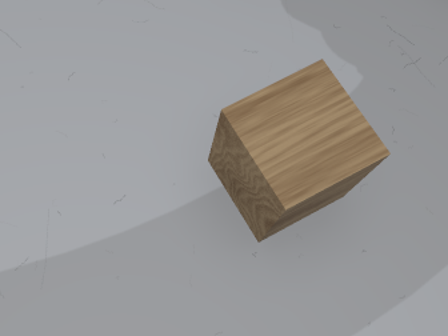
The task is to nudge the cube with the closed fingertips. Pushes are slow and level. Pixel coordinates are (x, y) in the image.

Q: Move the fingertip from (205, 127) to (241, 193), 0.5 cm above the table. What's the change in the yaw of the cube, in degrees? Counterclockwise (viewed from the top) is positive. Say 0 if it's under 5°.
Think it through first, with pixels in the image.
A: In the image, it goes mostly down.
The center of mass is at (288, 157). Projected to the push's height, it's at (276, 175).
The push's line passes left of the center of mass.
Pushing down, left of the center of mass, turns it counterclockwise.
Answer: 44
